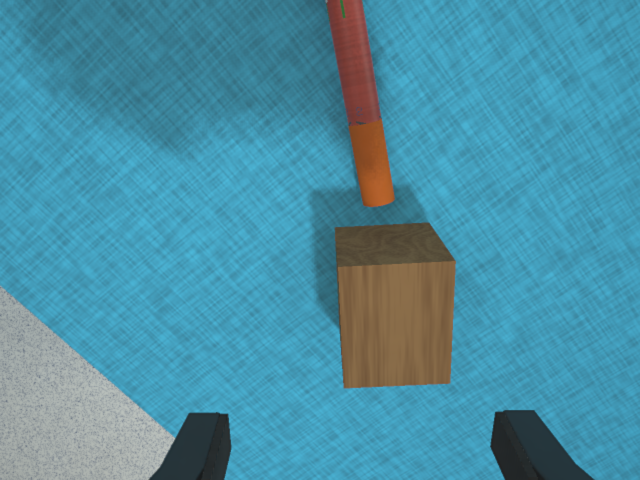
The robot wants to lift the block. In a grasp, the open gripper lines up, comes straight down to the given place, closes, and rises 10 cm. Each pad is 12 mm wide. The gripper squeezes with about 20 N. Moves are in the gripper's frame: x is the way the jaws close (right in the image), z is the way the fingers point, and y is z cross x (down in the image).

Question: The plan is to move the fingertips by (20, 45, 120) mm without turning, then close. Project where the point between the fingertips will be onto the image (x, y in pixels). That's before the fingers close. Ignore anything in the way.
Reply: (378, 335)

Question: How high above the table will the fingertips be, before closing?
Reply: 19 mm

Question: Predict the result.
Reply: It's held firmly, and lifts cleanly.

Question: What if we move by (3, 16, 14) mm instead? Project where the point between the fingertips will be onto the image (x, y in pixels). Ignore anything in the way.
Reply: (367, 439)

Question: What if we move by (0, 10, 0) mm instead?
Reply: (360, 457)

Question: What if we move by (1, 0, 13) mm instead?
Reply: (361, 397)

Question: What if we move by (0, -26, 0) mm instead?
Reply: (363, 344)

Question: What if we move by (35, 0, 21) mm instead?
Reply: (469, 379)
